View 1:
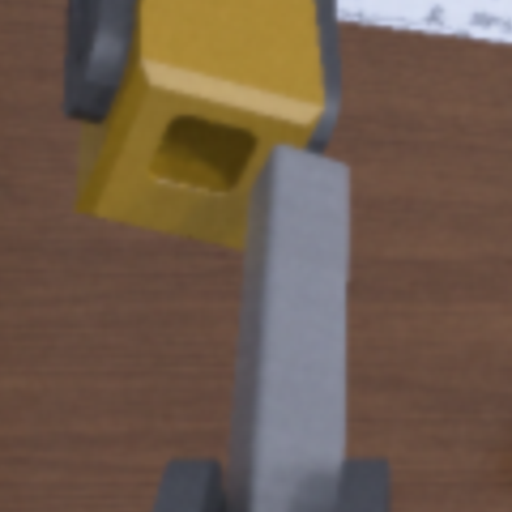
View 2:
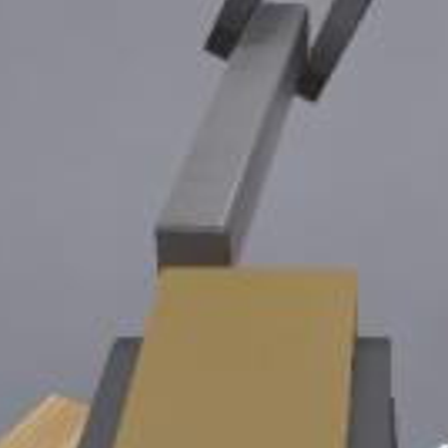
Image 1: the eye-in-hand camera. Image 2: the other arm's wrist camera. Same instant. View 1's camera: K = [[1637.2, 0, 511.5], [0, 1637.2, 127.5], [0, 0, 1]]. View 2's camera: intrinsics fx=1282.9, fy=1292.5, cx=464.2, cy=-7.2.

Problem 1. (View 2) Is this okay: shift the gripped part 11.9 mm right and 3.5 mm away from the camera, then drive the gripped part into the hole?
No. Tilt the gripped part's rear end 5° left, pivoting on its leading end. Then make that move, and slide it straight in.

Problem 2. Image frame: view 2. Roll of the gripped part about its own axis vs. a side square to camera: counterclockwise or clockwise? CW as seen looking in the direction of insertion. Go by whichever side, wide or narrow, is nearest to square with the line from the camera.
Clockwise

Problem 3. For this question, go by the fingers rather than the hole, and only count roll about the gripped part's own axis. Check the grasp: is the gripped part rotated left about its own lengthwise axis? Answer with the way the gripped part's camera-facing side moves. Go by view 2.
Yes
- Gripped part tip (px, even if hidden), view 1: (298, 179)
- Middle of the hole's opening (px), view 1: (203, 156)
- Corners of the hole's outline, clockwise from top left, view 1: (174, 112), (261, 134), (230, 197), (145, 177)
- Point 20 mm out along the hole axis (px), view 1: (204, 262)
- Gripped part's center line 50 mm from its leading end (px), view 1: (284, 484)
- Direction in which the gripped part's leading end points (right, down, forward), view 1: [-0.07, -0.63, 0.77]
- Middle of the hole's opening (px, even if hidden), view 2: (267, 326)
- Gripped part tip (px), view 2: (192, 258)
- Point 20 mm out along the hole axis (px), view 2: (281, 234)
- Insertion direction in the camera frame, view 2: [0.03, 0.45, -0.89]
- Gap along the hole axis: 6.9 mm
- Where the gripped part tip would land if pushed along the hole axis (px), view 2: (184, 291)
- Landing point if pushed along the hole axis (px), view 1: (296, 144)

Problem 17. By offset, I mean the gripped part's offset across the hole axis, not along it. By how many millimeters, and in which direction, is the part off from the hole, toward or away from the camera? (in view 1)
1.2 mm toward the camera

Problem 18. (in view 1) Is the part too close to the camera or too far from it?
Too close
